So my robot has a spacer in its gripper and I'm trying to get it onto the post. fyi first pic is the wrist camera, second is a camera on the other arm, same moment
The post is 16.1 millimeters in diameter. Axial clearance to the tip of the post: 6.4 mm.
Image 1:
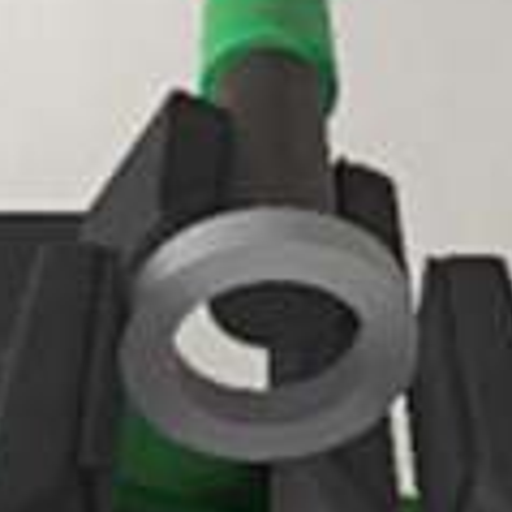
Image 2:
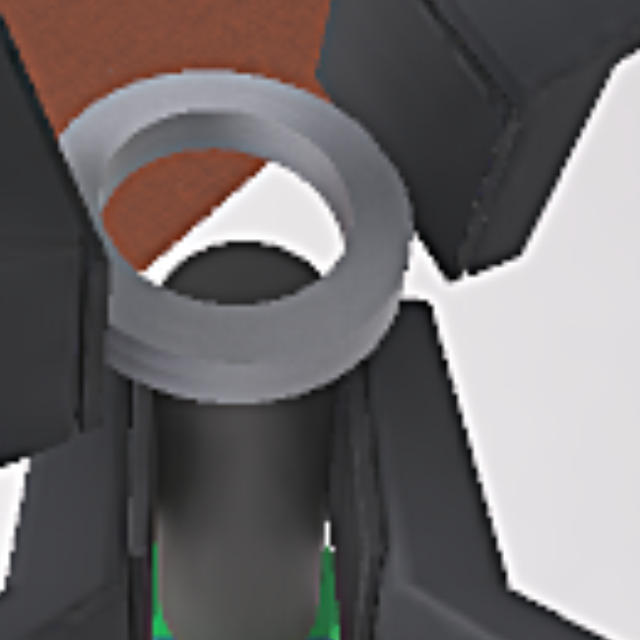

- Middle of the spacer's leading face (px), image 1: (267, 318)
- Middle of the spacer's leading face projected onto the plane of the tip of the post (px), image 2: (219, 292)
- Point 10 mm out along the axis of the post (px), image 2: (249, 230)

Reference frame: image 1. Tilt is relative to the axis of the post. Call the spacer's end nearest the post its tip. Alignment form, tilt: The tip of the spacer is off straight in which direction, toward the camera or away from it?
The tip is off straight by 2° toward the camera.

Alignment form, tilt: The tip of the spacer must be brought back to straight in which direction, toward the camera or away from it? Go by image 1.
The tip must be brought back 2° away from the camera.

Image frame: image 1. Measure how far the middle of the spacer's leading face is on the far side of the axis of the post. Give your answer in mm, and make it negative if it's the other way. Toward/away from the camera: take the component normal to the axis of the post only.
-3.1

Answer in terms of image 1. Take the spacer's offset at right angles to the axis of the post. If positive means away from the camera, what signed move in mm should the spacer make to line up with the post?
+3.1 mm
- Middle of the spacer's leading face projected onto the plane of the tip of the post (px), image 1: (266, 274)
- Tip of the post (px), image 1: (275, 296)
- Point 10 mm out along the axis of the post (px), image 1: (277, 368)
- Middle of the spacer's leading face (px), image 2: (220, 239)
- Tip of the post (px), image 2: (247, 315)

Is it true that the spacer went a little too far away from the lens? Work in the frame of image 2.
Yes

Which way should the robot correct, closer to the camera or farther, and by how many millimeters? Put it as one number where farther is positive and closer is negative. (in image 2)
-2.2 mm
